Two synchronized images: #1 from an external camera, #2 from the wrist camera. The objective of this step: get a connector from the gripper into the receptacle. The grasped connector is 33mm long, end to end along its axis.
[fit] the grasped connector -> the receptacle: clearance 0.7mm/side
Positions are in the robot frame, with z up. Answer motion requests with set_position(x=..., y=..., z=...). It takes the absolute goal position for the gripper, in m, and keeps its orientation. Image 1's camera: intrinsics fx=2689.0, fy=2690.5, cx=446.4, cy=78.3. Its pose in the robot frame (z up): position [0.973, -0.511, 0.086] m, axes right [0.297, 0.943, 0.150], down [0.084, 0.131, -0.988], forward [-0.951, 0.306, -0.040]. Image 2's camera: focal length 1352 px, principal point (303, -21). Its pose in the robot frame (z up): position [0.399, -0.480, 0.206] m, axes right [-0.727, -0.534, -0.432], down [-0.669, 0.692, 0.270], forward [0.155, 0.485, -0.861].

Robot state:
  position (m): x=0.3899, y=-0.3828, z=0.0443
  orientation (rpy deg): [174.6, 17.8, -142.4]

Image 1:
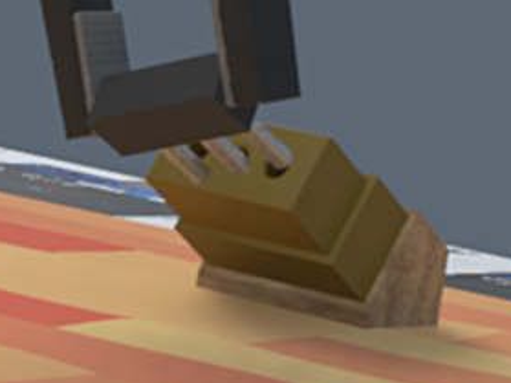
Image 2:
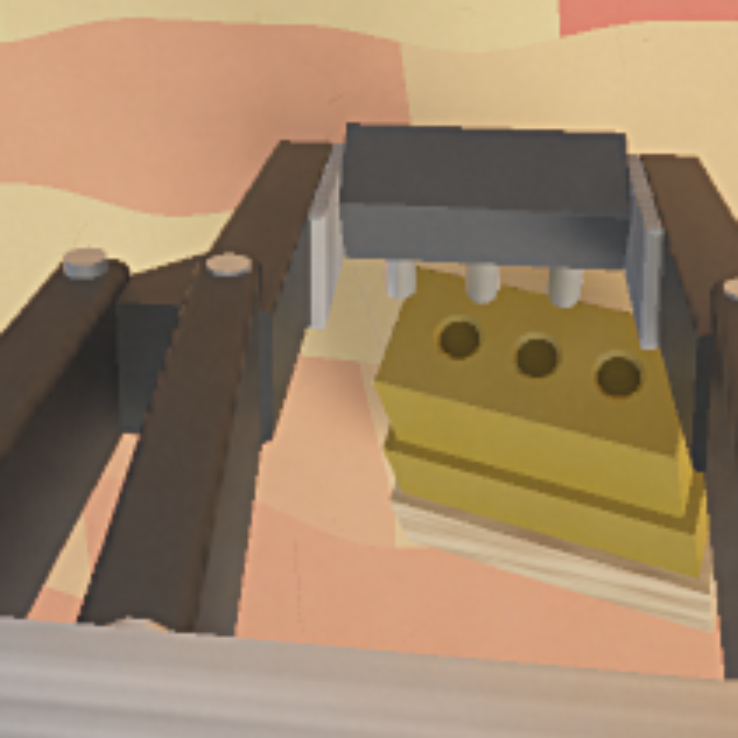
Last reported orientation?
[174.6, 17.8, -142.4]
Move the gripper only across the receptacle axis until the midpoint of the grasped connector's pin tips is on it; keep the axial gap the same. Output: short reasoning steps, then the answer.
Now at x=0.3899, y=-0.3828, z=0.0443
Move by x=-0.0089, y=-0.0032, z=0.0045
x: 0.3899 - 0.0089 = 0.3810
y: -0.3828 - 0.0032 = -0.3860
z: 0.0443 + 0.0045 = 0.0488
Answer: set_position(x=0.3810, y=-0.3860, z=0.0488)
